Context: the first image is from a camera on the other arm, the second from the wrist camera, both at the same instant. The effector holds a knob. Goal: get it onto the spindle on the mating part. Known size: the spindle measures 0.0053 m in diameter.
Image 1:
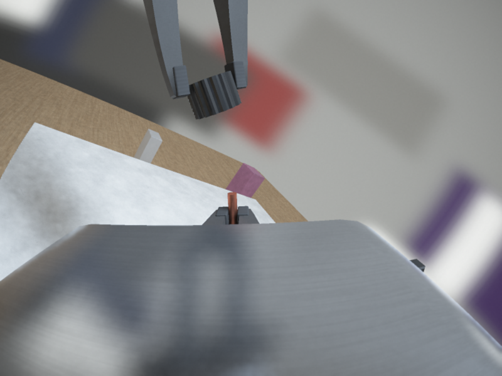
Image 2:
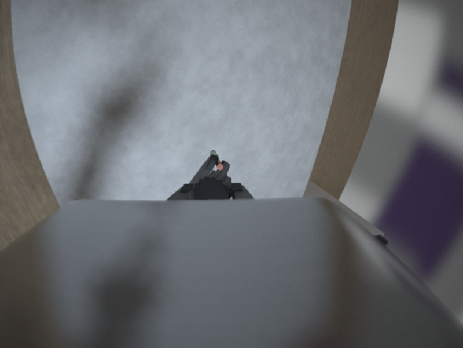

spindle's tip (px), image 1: (232, 193)
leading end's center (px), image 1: (218, 110)
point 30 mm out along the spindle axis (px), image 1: (229, 139)
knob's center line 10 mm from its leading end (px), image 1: (211, 92)
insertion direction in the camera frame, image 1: [0.03, 0.96, 0.28]
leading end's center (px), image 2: (216, 186)
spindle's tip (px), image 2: (220, 167)
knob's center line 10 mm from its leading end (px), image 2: (213, 191)
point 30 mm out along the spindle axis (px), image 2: (224, 176)
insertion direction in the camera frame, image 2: [-0.16, -0.26, 0.95]
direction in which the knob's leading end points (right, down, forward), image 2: [0.17, -0.25, 0.95]
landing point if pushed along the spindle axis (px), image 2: (211, 170)
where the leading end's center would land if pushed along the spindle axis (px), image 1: (222, 197)
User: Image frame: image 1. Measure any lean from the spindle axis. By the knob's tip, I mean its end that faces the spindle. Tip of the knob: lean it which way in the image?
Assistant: Left
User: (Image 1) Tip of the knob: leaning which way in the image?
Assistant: Right
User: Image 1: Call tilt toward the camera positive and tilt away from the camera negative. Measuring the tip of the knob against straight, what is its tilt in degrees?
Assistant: -9°
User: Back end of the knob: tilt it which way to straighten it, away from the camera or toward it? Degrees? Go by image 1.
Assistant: Away from the camera, 9°
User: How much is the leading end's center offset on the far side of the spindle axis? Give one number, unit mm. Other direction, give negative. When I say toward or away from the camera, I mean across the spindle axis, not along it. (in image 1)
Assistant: -6.0
